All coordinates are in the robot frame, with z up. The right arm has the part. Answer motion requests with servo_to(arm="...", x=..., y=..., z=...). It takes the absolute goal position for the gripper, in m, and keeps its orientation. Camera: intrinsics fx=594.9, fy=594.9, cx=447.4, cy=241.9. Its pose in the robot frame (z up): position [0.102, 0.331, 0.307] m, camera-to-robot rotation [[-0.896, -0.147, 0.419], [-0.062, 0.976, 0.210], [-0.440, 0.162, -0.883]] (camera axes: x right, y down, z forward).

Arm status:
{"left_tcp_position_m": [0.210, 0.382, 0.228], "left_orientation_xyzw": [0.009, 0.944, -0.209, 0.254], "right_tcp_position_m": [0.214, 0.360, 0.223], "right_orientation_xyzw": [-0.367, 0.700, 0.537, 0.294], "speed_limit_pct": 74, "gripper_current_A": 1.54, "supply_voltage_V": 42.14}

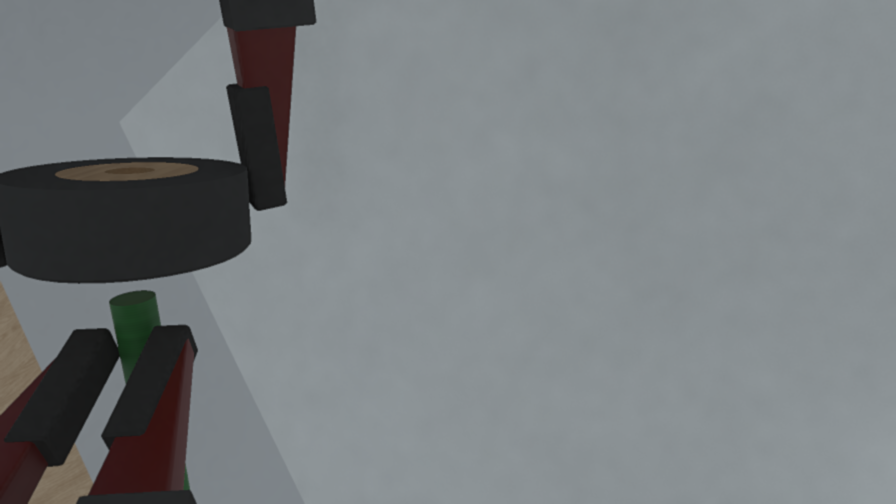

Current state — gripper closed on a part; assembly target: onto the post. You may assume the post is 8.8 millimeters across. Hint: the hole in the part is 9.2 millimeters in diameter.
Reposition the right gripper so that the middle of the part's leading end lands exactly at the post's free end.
servo_to(arm="right", x=0.212, y=0.369, z=0.226)
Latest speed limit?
74%
